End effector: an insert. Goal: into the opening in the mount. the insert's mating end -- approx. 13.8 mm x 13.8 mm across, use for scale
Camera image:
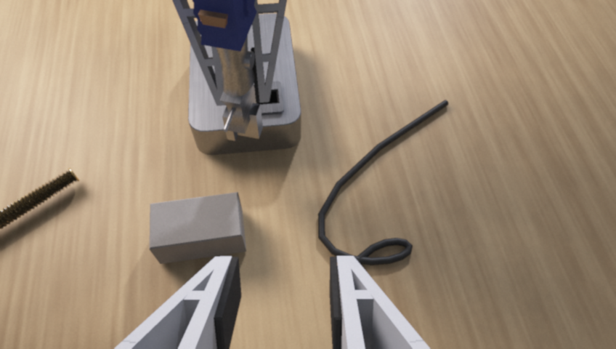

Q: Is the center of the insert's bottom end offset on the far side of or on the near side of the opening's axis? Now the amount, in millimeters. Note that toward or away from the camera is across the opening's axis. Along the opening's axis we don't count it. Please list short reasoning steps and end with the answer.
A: Lower end at (246, 130), opening at (262, 97)
Gap along the axis ≈ 4.0 mm
Pushed straight in, it lands at (247, 135)
Its miss has a component of 36.5 px to the near side
Scale that way ≈ 1.66 px/mm
Offset = 36.5 / 1.66 = 22.0 mm
Answer: Near side, 22.0 mm
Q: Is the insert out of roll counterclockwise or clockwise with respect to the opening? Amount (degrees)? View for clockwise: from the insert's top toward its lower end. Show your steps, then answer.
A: Across its lower end, its midline runs from (232, 128) to (260, 133)
Matched to the opening, that would run from (232, 132) to (260, 129)
So it's rolled about 19° clockwise
Answer: Clockwise, 19 degrees
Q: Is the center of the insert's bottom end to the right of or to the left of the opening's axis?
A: Left
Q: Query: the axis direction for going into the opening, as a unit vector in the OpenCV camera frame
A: [-0.01, 0.51, 0.86]
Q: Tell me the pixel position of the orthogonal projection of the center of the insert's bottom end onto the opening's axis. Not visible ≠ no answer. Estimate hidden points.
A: (261, 91)
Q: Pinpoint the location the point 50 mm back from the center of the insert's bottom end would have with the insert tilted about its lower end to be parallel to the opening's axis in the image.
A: (232, 49)
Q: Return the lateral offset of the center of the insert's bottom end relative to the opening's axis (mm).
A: 24.0 mm
